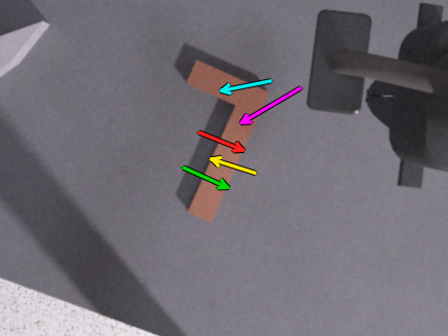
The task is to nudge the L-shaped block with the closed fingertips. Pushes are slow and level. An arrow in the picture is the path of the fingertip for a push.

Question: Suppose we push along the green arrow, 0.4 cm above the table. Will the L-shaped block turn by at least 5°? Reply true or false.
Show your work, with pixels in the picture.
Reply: The push goes from [183, 167] to [227, 187].
In the picture, it goes mostly right.
The center of mass is at [225, 132].
The push's line passes below the center of mass.
Pushing right, below the center of mass, turns it counterclockwise.
Answer: true
